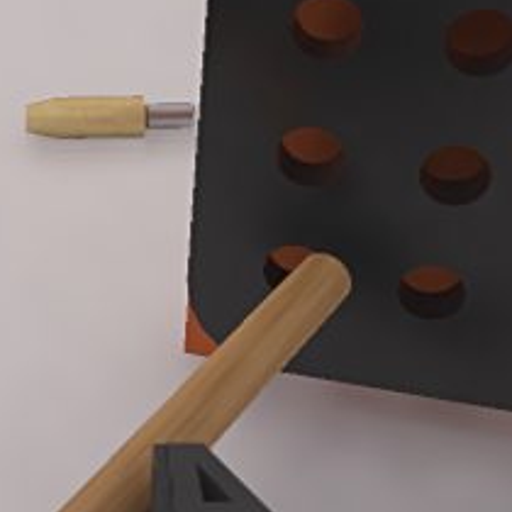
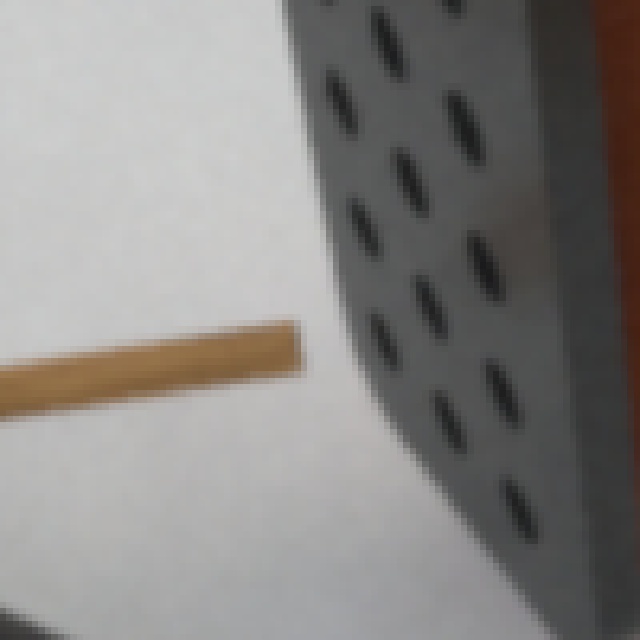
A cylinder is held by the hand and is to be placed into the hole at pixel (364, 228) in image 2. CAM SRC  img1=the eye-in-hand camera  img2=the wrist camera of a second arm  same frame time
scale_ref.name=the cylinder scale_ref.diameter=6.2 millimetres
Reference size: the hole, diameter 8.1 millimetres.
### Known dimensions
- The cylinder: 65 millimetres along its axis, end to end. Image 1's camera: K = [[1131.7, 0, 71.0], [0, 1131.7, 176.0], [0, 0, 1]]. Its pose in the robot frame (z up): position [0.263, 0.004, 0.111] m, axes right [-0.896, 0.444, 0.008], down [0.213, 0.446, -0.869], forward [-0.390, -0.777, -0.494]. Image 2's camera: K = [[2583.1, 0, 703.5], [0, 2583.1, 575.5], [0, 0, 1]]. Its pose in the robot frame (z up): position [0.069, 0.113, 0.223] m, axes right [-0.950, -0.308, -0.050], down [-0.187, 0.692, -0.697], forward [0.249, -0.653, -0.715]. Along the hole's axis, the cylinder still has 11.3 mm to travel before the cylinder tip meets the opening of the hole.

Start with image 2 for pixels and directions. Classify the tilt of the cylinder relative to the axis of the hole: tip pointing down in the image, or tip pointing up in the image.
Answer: down
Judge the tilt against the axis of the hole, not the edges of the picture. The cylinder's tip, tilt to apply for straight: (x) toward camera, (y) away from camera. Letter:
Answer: y
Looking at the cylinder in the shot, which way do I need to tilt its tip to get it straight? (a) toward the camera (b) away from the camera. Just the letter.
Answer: b
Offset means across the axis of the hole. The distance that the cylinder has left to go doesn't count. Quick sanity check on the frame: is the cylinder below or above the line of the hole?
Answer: Below
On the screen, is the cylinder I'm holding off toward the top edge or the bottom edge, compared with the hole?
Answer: bottom
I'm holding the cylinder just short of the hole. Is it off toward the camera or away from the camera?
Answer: It's off away from the camera.
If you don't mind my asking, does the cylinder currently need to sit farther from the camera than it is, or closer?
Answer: closer
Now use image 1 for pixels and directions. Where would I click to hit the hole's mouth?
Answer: (309, 157)
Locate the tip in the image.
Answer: (325, 277)
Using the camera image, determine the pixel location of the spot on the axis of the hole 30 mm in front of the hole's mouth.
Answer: (285, 298)
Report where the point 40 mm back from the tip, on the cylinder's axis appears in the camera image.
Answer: (131, 485)
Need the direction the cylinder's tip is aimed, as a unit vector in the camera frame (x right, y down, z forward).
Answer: [0.60, -0.41, 0.69]
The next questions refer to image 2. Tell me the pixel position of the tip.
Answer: (299, 346)
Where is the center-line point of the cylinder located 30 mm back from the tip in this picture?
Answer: (31, 388)
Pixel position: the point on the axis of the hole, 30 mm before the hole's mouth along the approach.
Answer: (113, 325)
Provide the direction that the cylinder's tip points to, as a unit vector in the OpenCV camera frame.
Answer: [0.98, -0.16, 0.06]
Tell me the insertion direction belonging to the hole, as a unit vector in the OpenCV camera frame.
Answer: [0.86, -0.40, 0.33]
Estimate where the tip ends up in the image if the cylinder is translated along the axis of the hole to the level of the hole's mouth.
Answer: (390, 309)
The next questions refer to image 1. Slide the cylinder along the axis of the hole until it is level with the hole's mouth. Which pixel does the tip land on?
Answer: (332, 227)
